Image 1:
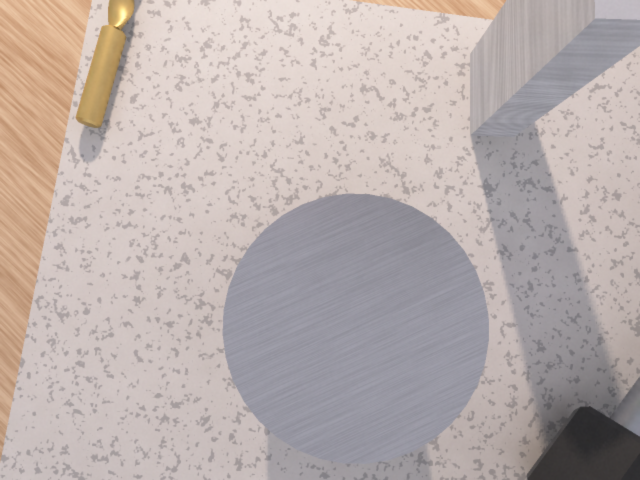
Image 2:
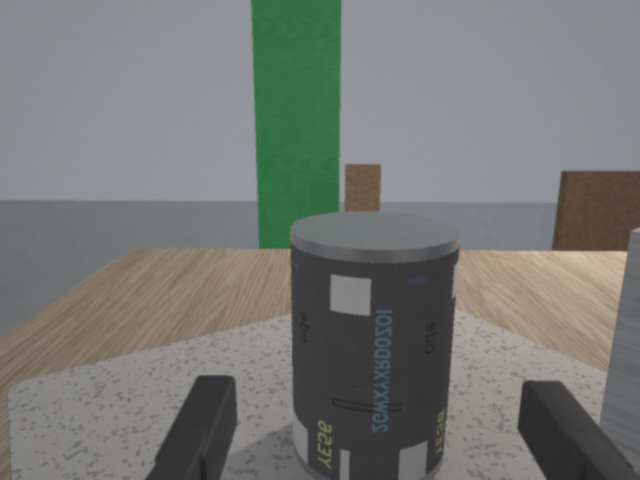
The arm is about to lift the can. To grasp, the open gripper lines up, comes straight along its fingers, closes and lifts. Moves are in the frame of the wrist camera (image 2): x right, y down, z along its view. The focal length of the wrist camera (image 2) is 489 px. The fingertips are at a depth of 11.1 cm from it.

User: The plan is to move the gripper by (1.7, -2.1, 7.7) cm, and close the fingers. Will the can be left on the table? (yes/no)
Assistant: yes

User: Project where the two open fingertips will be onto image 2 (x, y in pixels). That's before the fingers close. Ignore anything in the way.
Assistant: (315, 280) and (482, 282)

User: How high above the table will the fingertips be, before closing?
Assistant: 9.6 cm

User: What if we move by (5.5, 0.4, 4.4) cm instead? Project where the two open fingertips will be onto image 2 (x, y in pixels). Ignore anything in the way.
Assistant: (431, 368) and (635, 371)
